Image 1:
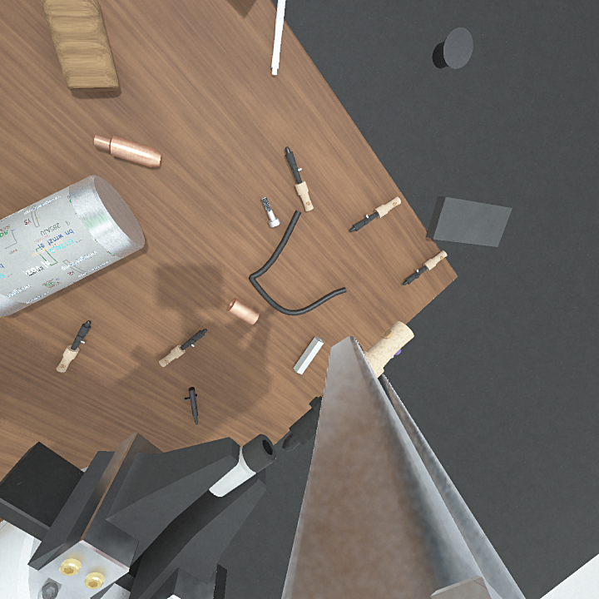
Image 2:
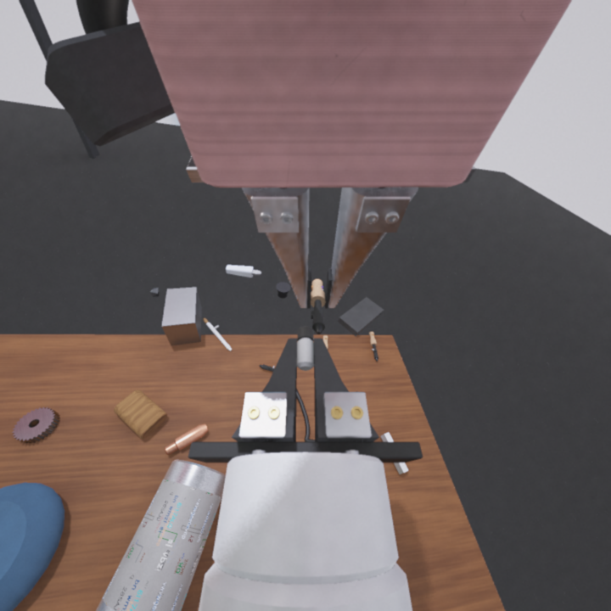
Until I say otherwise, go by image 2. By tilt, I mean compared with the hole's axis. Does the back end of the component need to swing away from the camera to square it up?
No

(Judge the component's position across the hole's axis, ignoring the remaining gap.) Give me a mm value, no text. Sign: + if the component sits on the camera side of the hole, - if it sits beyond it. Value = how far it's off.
-5.1

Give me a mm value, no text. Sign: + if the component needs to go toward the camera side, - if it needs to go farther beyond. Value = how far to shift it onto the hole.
5.1

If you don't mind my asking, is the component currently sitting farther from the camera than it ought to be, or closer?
farther

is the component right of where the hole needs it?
yes

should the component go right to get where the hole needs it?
no

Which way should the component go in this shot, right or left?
It should go left.
